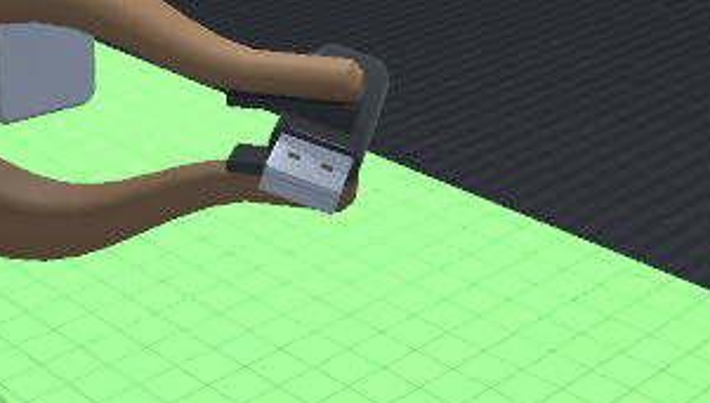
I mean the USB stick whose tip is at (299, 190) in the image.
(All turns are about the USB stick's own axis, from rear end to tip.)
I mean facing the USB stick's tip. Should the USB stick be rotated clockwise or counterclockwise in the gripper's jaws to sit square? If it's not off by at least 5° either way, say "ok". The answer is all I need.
Counterclockwise
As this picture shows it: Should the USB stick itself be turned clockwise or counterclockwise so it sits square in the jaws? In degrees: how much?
Counterclockwise, 15°
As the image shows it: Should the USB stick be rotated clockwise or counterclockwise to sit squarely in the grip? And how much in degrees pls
Counterclockwise, 15°
